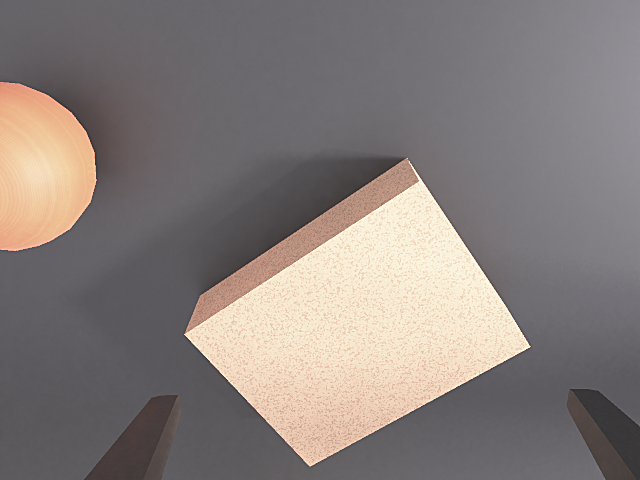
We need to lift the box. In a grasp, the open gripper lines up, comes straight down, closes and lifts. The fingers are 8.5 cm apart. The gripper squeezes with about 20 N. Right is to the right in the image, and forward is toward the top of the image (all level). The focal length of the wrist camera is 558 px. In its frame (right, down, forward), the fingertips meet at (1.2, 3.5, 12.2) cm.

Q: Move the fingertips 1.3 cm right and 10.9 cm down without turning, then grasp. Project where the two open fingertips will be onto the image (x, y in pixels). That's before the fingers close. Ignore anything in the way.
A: (276, 221) and (489, 217)

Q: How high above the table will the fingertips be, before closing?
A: 1.2 cm

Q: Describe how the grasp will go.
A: It slips out as the fingers close.

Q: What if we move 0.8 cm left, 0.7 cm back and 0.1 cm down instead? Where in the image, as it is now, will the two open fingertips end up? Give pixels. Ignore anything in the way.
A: (149, 422) and (525, 417)

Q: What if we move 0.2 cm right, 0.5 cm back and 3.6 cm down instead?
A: (216, 332) and (517, 327)

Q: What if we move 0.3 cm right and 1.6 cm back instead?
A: (200, 457) and (569, 452)

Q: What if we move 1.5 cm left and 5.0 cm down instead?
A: (168, 293) and (451, 289)

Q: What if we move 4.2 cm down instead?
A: (213, 307) and (508, 302)

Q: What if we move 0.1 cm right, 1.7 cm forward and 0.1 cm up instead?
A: (173, 339) and (589, 332)
